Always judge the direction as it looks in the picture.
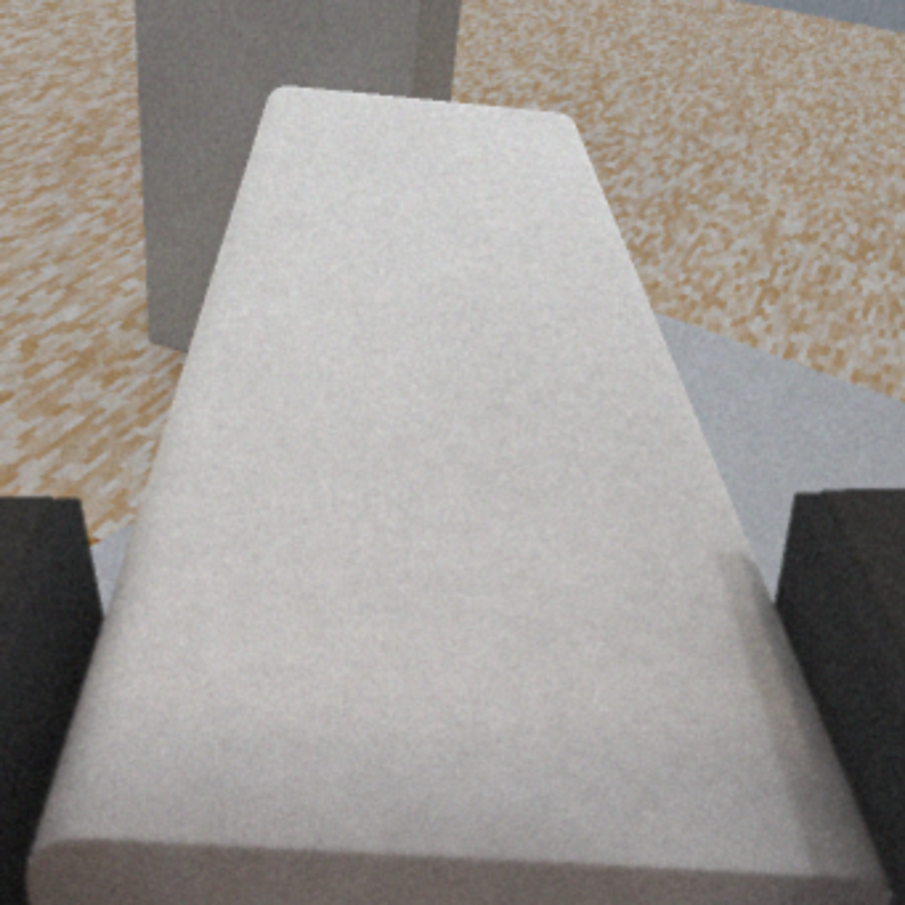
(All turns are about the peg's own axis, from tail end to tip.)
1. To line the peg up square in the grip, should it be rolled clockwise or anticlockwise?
anticlockwise

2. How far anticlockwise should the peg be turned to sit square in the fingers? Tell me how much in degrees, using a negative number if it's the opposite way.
6
